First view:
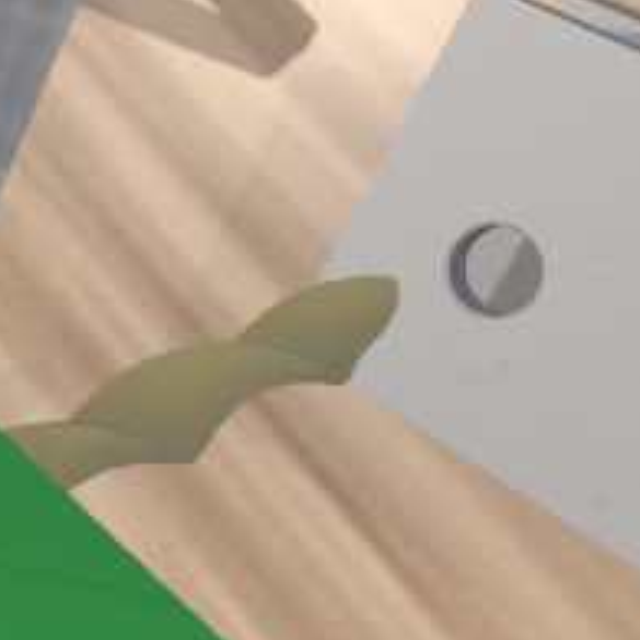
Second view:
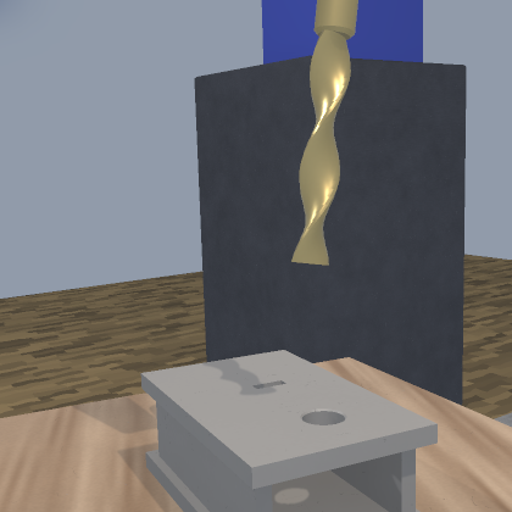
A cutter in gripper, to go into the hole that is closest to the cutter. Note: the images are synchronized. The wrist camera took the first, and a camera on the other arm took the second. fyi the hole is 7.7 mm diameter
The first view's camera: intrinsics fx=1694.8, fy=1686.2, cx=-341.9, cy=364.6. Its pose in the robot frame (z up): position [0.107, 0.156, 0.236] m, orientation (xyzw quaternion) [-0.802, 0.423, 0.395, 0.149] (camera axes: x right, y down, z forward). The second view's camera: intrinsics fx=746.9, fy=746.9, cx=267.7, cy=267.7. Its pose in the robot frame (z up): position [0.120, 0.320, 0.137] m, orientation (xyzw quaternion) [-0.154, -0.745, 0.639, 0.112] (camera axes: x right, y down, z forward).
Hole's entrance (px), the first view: (492, 271)
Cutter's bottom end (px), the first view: (367, 315)
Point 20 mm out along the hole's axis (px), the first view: (377, 286)
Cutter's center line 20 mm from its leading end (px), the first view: (210, 391)
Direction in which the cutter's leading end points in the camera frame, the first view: [0.76, -0.27, 0.59]
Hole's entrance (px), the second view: (323, 416)
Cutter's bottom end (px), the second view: (310, 263)
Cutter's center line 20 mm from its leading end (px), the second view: (321, 151)
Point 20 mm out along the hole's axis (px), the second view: (321, 308)
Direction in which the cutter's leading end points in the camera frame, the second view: [-0.10, 0.99, 0.03]
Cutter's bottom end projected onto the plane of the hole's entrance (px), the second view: (313, 411)
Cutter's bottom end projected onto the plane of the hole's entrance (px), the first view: (530, 289)
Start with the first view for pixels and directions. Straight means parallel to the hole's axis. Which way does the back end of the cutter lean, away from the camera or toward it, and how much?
Away from the camera, 4 degrees.
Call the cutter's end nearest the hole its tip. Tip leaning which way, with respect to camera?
Toward the camera.
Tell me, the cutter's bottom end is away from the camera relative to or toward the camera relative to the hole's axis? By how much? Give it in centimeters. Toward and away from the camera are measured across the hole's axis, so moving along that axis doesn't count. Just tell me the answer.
0.3 cm toward
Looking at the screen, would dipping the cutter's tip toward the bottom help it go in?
Yes
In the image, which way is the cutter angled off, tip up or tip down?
Tip up
